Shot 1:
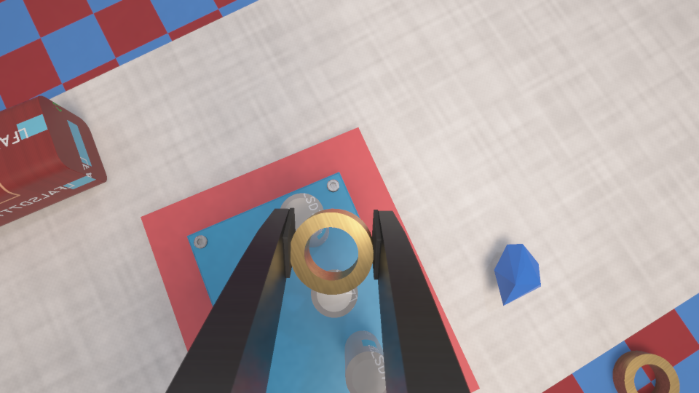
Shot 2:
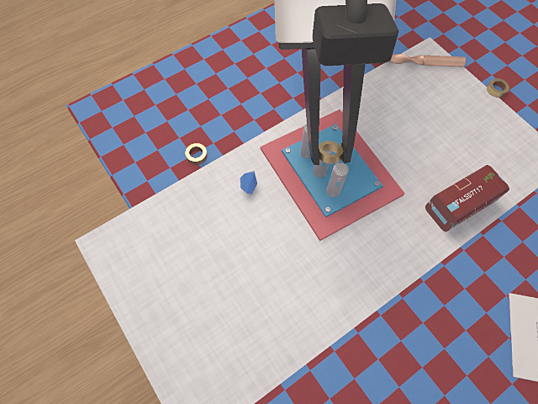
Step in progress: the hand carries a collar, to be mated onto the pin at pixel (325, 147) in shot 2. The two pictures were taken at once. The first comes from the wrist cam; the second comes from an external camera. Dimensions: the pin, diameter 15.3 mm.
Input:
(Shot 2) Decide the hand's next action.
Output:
Swing the collar's back end 17° towards the camera, pivoting on its leading end. Shift the collar 0.52 cm left and 1.33 cm away from the camera. Then push it straight on.
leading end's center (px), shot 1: (334, 247)
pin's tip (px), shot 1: (334, 293)
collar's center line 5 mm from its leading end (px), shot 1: (332, 251)
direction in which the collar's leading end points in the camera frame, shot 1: [0.07, -0.10, 0.99]
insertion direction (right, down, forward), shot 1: [-0.02, 0.19, 0.98]
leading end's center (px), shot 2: (329, 155)
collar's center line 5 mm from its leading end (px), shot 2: (330, 151)
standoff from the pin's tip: 0.75 cm
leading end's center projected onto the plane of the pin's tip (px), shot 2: (328, 159)
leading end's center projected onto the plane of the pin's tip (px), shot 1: (334, 248)
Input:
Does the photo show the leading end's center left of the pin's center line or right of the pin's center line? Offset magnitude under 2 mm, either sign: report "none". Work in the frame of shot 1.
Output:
none
